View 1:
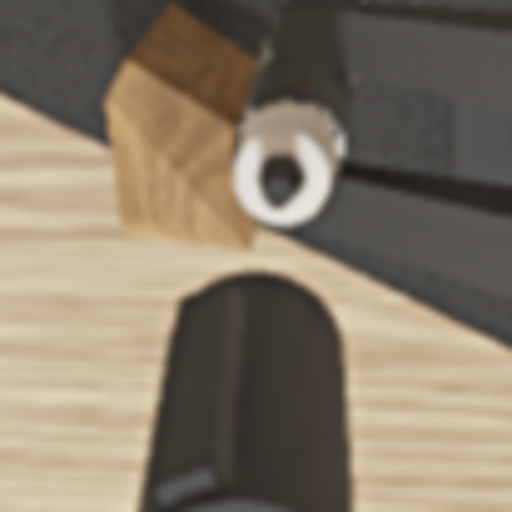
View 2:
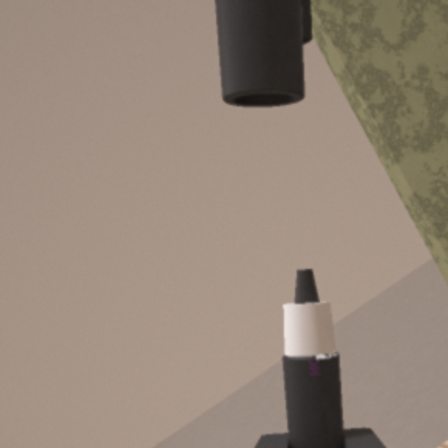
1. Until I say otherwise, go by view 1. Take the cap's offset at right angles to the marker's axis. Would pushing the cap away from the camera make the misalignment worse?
Yes
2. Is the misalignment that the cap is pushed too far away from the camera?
Yes
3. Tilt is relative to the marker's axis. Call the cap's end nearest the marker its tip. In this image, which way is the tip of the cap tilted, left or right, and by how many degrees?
Left, 3 degrees
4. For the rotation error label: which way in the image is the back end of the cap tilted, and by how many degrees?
Right, 3°
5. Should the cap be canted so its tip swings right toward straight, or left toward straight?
Right
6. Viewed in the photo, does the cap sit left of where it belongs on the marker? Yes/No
No
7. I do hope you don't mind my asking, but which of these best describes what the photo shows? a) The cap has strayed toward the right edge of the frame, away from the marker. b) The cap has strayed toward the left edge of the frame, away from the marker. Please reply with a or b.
a
